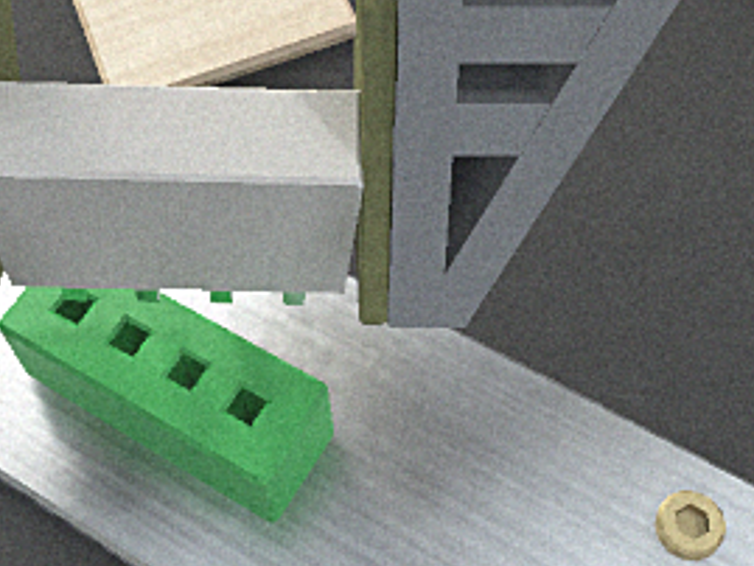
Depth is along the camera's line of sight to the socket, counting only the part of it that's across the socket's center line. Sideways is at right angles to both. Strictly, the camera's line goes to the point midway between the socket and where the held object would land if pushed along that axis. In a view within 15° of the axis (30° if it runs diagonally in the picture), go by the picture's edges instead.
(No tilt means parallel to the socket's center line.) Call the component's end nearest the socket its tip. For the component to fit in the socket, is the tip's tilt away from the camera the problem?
Yes
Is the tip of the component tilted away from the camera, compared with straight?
Yes
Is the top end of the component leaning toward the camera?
Yes
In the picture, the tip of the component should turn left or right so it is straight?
right
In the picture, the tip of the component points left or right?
left
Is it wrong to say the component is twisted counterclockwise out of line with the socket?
No
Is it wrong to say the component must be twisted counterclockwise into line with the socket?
Yes
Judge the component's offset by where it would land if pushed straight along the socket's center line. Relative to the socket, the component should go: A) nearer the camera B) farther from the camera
A
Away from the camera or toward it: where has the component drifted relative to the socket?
Away from it
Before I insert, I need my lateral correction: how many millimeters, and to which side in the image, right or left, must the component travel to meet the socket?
3.3 mm, left
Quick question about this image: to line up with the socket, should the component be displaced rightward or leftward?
It should be displaced leftward.
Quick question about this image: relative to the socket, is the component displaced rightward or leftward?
It's displaced rightward.
